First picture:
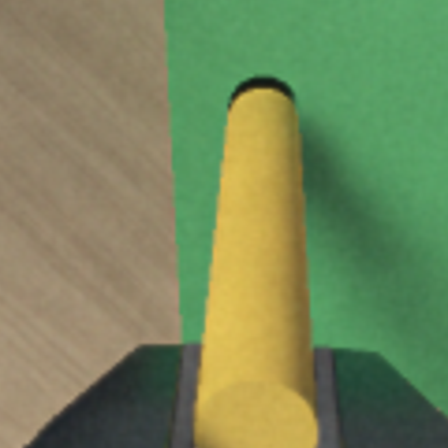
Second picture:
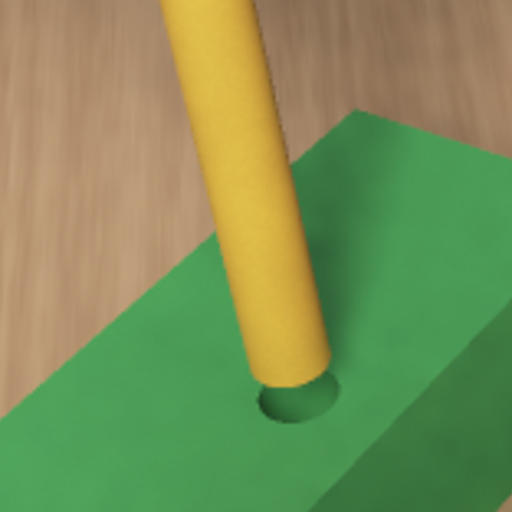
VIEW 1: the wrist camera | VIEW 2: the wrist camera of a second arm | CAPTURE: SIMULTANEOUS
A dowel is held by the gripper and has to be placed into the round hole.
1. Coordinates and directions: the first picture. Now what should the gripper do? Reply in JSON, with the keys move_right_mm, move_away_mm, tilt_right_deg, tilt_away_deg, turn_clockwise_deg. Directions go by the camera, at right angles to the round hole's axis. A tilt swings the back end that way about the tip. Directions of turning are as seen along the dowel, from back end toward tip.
{"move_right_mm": 0.0, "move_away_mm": 0.1, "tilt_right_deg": 0, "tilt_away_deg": 0, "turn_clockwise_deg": 0}
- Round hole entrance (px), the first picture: (263, 108)
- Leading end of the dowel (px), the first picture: (263, 122)
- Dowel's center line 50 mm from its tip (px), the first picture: (259, 273)
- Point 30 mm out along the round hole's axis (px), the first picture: (261, 182)
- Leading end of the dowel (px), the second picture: (290, 359)
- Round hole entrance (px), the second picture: (298, 394)
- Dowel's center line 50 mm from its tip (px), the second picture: (219, 54)
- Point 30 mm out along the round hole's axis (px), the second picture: (259, 224)
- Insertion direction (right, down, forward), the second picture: [0.06, 0.78, 0.62]
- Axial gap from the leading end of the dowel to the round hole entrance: 6.5 mm
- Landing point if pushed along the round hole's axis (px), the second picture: (298, 395)
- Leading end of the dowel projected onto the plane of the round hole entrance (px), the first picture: (263, 108)
